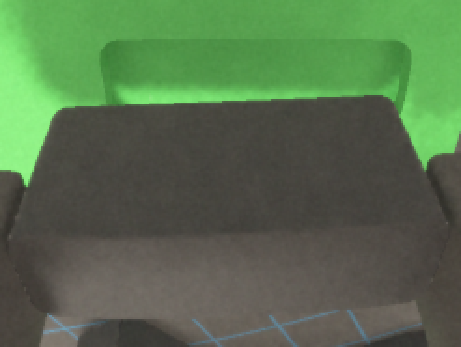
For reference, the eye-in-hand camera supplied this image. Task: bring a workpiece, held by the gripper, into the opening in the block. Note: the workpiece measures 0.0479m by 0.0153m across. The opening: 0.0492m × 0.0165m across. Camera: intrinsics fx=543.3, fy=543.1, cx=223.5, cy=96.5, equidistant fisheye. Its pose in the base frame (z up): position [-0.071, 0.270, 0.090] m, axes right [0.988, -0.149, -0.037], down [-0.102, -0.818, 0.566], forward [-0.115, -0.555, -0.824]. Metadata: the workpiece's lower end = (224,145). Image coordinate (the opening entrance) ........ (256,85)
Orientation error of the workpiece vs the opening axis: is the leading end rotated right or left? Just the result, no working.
left

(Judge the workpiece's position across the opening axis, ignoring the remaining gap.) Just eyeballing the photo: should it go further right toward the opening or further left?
It should go further right.

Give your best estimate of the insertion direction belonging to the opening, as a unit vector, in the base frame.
[0.00, 0.00, -1.00]

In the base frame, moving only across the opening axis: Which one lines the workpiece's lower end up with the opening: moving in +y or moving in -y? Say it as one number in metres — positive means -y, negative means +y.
-0.0010

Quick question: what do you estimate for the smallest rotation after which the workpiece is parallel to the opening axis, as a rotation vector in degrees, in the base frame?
[0, -4, 0]

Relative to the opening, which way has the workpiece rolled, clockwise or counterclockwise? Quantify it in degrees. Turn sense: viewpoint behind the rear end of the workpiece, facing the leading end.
0°

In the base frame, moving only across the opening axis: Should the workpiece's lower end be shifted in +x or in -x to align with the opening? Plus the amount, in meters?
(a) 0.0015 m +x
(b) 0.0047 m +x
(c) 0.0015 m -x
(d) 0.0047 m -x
b

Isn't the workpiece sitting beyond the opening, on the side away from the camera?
Yes

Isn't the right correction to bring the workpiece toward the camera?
Yes

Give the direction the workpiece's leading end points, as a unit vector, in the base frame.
[-0.06, 0.00, -1.00]

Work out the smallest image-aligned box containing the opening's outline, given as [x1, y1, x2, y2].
[96, 40, 415, 126]

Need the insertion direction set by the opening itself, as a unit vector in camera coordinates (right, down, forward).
[0.04, -0.57, 0.82]

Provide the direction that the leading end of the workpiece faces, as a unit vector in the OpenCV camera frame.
[-0.02, -0.56, 0.83]

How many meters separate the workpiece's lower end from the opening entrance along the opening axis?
0.0129 m

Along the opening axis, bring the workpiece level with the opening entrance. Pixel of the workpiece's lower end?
(227,93)
